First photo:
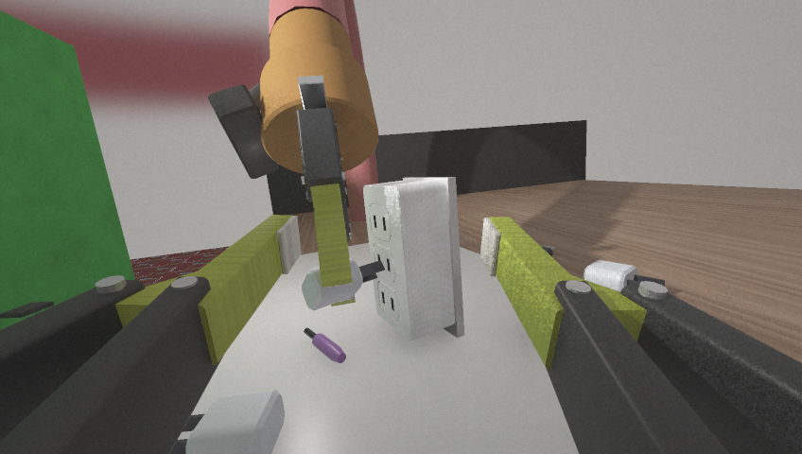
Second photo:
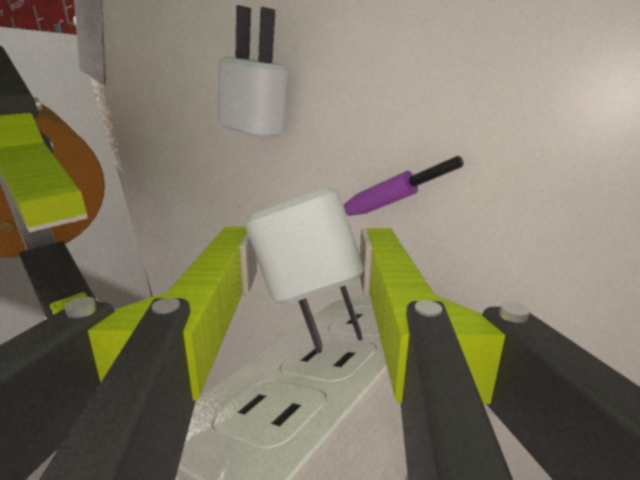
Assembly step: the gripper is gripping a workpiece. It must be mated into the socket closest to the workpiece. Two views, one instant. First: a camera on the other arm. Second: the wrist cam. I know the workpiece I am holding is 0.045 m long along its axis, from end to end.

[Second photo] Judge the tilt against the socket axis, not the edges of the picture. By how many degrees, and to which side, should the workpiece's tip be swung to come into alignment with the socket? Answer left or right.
4 degrees, left
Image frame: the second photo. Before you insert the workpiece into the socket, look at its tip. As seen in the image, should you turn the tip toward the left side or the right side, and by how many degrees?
The left side, 4 degrees
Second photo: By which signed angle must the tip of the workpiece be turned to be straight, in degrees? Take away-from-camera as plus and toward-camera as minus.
+5°
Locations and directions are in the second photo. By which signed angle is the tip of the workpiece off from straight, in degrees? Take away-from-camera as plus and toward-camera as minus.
-5°
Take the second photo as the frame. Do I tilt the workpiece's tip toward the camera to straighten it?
No.
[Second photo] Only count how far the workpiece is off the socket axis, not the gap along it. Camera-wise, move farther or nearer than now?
Nearer
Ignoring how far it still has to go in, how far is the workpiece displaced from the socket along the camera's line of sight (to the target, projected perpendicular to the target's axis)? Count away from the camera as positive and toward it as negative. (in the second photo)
+1.4 mm
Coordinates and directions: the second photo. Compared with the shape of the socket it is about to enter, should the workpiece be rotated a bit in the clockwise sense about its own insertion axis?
Yes
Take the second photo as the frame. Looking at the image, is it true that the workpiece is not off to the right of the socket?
No
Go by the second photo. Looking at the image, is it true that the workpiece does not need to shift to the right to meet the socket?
Yes
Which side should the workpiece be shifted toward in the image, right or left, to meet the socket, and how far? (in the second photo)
Left, 4.8 mm
